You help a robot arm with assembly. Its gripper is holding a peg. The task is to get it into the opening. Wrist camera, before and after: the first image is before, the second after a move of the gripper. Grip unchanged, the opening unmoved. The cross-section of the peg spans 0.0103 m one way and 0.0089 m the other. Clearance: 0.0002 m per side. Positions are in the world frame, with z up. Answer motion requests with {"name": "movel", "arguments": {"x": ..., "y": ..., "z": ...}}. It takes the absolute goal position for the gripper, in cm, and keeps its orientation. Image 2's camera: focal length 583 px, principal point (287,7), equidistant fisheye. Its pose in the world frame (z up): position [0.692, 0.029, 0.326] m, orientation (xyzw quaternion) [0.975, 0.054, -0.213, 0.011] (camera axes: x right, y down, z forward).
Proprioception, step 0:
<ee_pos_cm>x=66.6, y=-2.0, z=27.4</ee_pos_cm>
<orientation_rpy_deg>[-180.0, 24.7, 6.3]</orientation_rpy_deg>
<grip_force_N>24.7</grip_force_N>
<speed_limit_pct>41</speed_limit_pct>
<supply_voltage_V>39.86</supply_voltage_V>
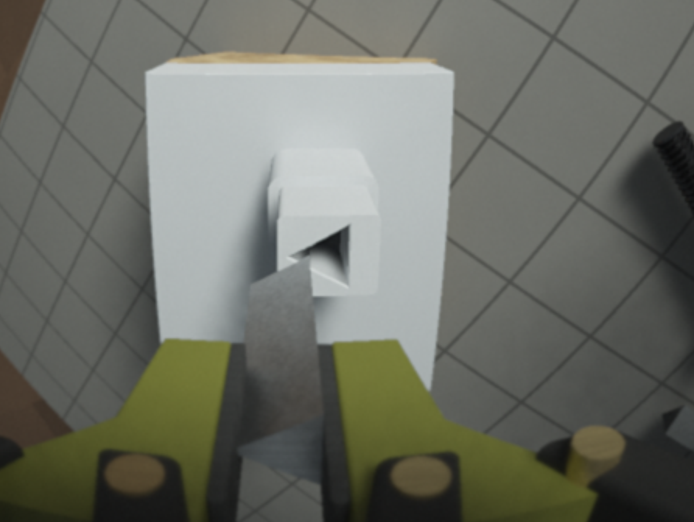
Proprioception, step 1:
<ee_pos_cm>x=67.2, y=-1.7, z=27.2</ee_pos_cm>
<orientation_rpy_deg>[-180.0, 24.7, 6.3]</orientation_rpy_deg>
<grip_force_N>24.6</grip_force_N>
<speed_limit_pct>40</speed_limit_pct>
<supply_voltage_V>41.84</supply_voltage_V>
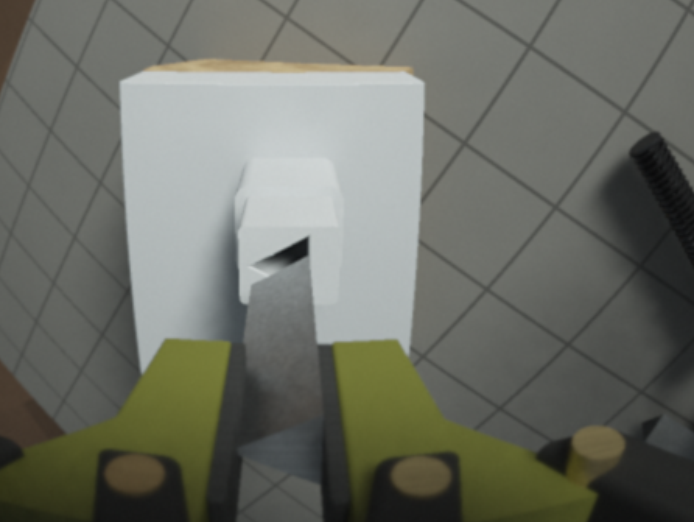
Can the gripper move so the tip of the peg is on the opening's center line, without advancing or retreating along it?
{"name": "movel", "arguments": {"x": 67.2, "y": -1.7, "z": 27.2}}

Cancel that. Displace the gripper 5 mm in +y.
{"name": "movel", "arguments": {"x": 67.2, "y": -1.2, "z": 27.2}}

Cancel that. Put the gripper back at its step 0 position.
{"name": "movel", "arguments": {"x": 66.6, "y": -2.0, "z": 27.4}}
